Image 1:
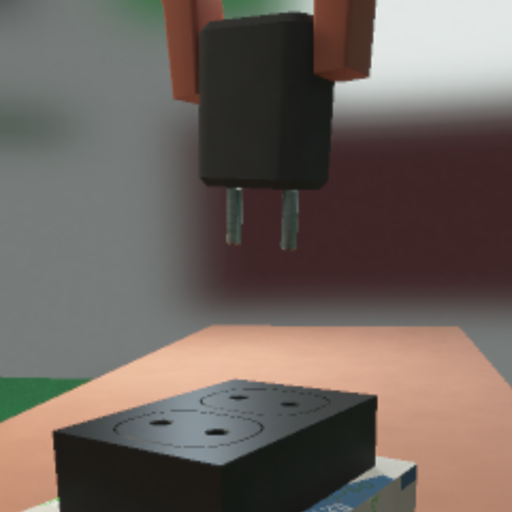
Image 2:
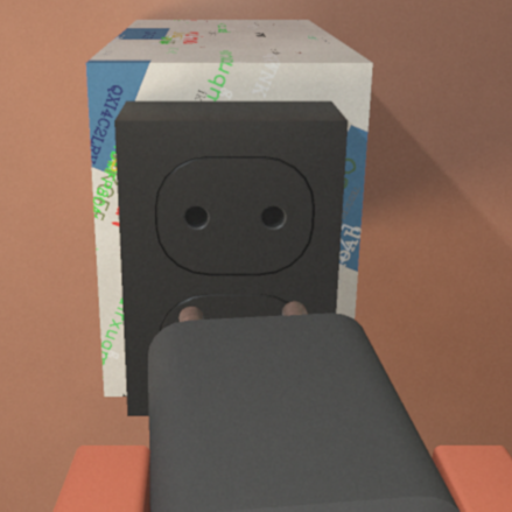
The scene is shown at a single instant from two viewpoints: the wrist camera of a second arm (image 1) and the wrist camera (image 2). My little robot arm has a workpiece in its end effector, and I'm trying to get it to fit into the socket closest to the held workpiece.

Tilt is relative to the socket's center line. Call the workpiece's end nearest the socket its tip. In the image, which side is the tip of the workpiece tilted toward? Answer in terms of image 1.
Left
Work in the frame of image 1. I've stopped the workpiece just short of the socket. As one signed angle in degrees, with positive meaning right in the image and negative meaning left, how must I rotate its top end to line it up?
-3°
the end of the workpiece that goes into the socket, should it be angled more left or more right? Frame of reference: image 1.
right
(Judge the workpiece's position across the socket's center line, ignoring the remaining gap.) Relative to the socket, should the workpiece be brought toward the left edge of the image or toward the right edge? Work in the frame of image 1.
It should be brought toward the right edge.
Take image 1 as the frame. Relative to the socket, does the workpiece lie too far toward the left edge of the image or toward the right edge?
It lies too far toward the left edge.
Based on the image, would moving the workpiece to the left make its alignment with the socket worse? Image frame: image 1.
Yes
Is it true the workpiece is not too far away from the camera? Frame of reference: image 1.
Yes
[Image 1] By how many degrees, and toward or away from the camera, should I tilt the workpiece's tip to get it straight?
6 degrees, toward the camera.
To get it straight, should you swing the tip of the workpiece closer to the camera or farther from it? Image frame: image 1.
closer
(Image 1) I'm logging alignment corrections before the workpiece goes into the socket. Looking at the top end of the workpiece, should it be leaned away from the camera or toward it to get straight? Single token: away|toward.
away
